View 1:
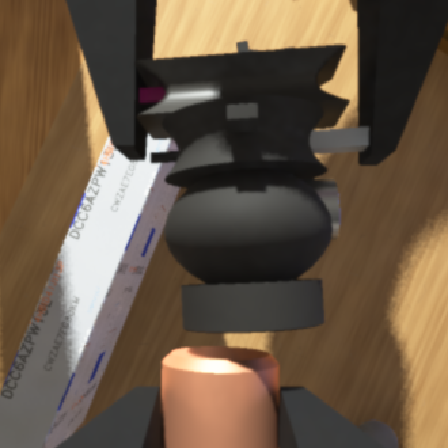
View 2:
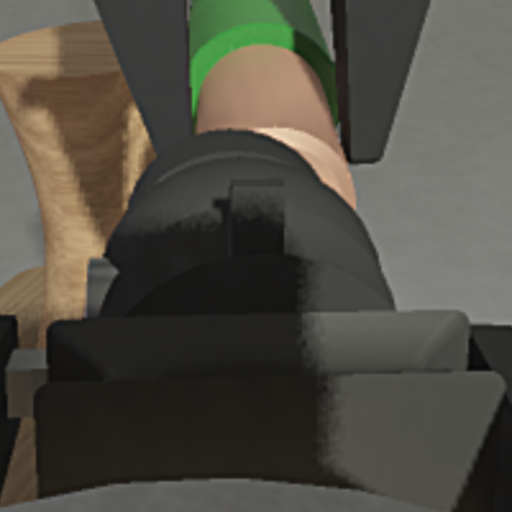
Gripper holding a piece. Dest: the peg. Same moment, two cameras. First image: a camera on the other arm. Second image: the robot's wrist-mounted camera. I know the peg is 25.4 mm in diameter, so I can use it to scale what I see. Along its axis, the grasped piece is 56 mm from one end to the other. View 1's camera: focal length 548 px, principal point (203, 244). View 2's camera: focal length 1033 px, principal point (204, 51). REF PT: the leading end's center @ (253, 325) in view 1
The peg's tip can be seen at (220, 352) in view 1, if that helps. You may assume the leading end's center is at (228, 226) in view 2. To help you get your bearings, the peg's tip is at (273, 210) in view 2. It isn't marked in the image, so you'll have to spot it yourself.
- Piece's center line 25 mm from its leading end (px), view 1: (246, 210)
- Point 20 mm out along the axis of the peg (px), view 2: (281, 272)
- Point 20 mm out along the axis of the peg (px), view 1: (221, 261)
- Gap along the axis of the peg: 6.1 mm
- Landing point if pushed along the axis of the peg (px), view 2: (228, 208)
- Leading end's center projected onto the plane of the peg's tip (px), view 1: (252, 353)
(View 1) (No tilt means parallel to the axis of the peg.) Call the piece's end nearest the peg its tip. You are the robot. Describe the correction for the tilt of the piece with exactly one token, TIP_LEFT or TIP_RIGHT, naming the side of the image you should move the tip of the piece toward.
TIP_LEFT
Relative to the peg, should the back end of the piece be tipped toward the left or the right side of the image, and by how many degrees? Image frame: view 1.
Toward the right side, 4 degrees
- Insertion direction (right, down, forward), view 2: [0.01, -0.27, 0.96]
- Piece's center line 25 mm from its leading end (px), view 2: (242, 312)
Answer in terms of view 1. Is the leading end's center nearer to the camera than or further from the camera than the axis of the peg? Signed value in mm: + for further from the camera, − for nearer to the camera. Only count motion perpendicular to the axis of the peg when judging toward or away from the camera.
-0.3
